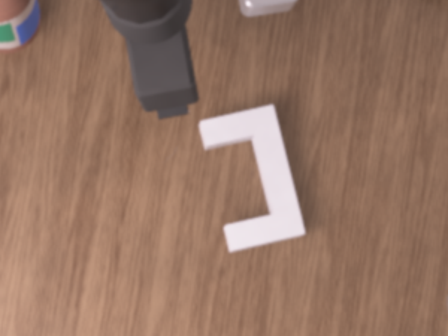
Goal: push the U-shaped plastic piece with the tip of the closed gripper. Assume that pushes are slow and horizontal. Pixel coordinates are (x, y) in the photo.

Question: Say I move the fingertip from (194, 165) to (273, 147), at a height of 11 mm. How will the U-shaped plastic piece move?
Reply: It slides, and turns clockwise by about 15° (seen from above).
